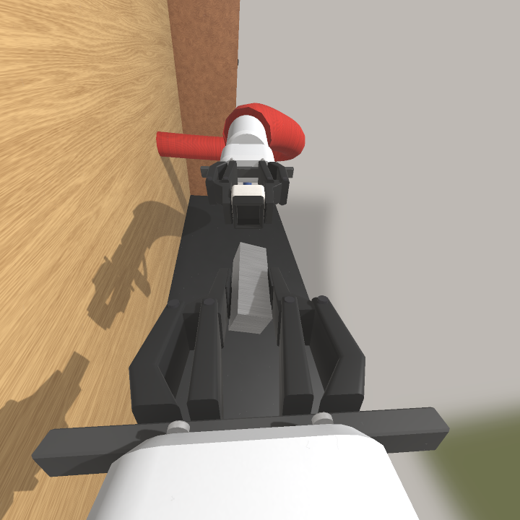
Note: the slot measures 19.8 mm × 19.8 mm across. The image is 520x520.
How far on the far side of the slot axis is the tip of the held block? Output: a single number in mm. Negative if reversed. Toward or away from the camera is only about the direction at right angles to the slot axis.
2
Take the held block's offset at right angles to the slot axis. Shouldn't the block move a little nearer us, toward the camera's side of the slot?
Yes
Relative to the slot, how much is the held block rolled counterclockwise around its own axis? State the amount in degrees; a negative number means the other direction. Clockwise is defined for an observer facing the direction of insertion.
-19
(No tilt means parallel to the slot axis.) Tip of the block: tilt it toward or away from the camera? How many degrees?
Toward, 2°
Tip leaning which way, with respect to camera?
Away from the camera.
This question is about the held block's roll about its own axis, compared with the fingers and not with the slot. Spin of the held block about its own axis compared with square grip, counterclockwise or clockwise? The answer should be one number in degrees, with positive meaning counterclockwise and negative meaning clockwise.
-19
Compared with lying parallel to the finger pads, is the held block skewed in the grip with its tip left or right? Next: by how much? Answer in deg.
0°
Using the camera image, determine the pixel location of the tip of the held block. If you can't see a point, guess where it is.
(249, 254)
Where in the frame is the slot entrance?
(248, 216)
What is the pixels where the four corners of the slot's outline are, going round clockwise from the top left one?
(236, 206), (260, 206), (259, 226), (237, 226)
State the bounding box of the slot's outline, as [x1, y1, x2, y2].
[236, 206, 260, 226]
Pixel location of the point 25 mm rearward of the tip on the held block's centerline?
(249, 281)
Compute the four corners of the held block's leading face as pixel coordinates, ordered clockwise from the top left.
(240, 242), (265, 248), (257, 265), (233, 260)
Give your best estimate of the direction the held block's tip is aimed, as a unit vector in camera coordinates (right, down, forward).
[-0.04, -0.72, 0.70]
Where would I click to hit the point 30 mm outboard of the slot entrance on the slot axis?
(248, 240)
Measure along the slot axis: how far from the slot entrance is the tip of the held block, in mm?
42 mm
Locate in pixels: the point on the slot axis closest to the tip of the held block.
(249, 252)
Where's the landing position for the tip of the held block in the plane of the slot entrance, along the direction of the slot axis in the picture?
(248, 219)
